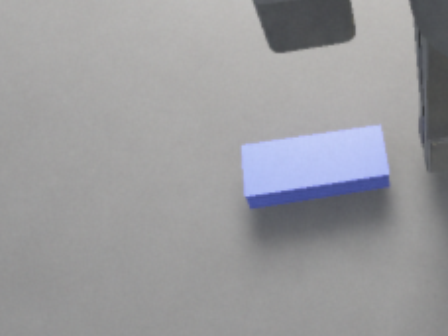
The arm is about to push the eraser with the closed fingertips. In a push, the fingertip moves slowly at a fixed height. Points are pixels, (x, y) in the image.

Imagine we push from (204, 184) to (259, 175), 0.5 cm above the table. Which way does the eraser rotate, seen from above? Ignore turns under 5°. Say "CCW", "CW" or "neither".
neither
